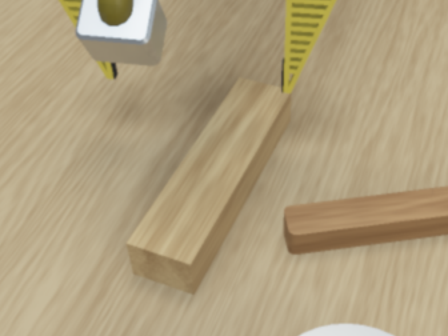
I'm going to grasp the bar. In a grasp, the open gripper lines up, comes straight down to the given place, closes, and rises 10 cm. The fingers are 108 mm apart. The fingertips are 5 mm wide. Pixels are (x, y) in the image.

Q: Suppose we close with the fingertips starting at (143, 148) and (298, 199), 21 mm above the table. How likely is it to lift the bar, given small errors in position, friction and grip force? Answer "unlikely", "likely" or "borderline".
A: likely
